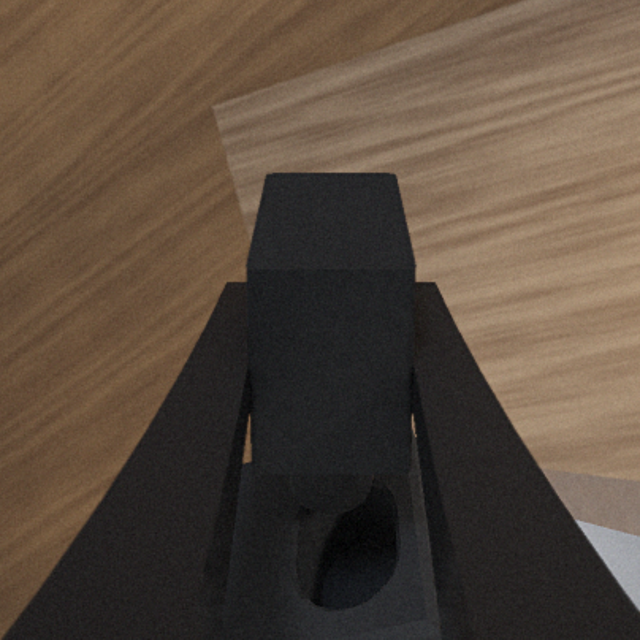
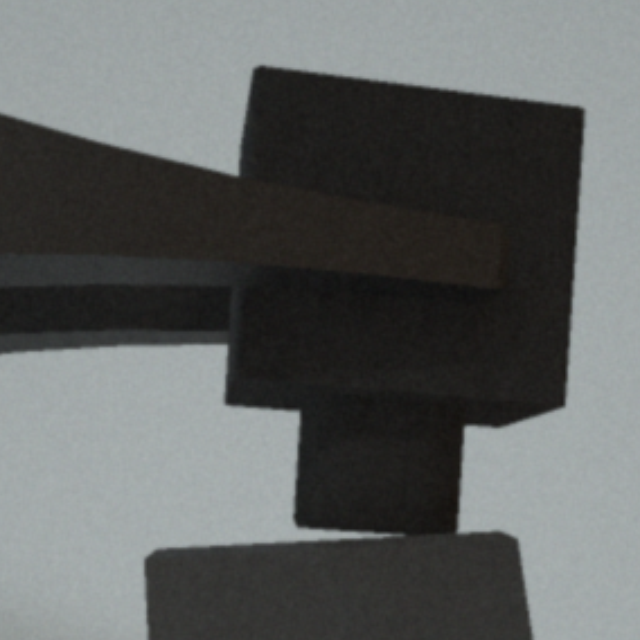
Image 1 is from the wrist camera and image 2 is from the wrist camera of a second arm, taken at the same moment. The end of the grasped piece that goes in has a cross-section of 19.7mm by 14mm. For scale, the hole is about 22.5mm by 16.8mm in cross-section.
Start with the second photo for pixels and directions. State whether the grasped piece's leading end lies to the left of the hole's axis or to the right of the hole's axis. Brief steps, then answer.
Tip at (374, 532), hole at (298, 569)
Gap along the axis ≈ 4.2 mm
Pushed straight in, it lands at (378, 566)
Its miss has a component of 79.5 px to the right
Scale that way ≈ 8.55 px/mm
Offset = 79.5 / 8.55 = 9.3 mm
Final answer: Right

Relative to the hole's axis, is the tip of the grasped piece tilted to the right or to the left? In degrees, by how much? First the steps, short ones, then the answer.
Tip at (374, 532)
30 mm back along its center line: (391, 280)
If it were straight, that would be at (349, 306)
The difference has a component of 39.9 px to the right
At about 8.15 px/mm, that's 39.9 / 8.15 = 4.9 mm
Its back end leans asin(4.9 / 30) = 9° that way, so its tip points to the left
Final answer: 9° left

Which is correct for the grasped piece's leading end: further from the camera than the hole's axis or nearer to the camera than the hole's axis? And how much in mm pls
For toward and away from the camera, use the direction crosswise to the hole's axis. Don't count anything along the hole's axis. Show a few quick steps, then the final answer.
The second photo: tip at (374, 532), hole at (298, 569)
The first photo: tip at (331, 472), hole at (344, 537)
Let g be the gap along the axis, d the offset away from the second photo's camera, and s the offset to the right in the second photo
s ≈ 9.3 mm
In the second photo it looks 3.5 mm out along the axis: 0.97 g - 0.24 d + 0.01 s = 3.5
In the first photo it looks 2.0 mm across the axis (right is positive): -0.89 d + 0.46 s = 2.0
Solving: g = 4.1 mm, d = 2.6 mm
Final answer: 2.6 mm further

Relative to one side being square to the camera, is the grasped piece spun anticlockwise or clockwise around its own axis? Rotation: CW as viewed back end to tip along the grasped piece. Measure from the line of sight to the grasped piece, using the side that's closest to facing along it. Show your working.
Across its tip, its midline runs from (298, 527) to (449, 537)
Square to the camera, that would run from (297, 527) to (452, 537)
So it's rolled about 11° anticlockwise
Final answer: Anticlockwise

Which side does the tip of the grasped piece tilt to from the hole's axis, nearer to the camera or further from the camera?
Further

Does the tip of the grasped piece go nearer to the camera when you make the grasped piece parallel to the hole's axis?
Yes
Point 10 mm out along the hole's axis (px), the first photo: (326, 493)
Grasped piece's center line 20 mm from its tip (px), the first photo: (331, 369)
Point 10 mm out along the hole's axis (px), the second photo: (291, 487)
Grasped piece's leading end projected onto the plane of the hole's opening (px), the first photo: (337, 489)

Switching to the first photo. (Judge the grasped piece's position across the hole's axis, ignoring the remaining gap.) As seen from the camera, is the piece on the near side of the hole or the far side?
far

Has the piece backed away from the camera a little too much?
Yes
